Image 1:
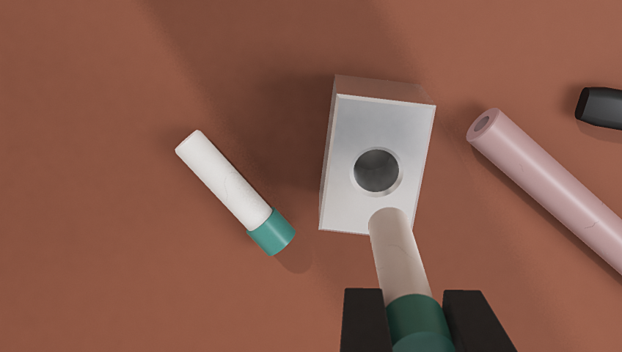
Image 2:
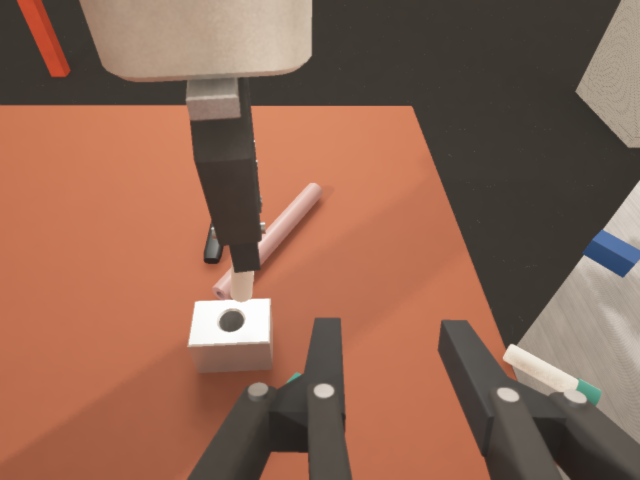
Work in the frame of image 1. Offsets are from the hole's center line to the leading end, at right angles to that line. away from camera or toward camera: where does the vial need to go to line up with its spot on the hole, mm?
toward camera, 8.0 mm

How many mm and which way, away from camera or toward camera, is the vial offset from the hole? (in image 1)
8.0 mm away from the camera.

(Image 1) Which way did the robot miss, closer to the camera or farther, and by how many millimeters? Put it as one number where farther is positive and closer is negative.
+8.0 mm

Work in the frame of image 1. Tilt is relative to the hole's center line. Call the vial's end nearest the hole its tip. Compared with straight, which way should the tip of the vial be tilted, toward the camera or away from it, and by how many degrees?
Away from the camera, 9°

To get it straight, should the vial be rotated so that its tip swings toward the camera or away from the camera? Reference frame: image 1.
Away from the camera
